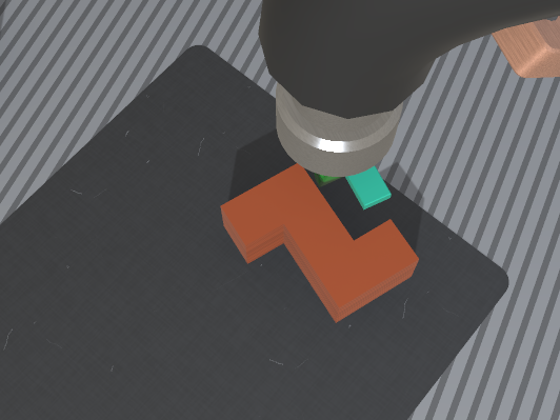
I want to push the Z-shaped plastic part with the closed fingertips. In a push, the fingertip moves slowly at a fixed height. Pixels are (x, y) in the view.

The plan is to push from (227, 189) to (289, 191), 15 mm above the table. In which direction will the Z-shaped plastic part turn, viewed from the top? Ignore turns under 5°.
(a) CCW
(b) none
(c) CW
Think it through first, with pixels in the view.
In the view, it goes mostly right.
The center of mass is at (317, 241).
The push's line passes above the center of mass.
Pushing right, above the center of mass, turns it clockwise.
Answer: c
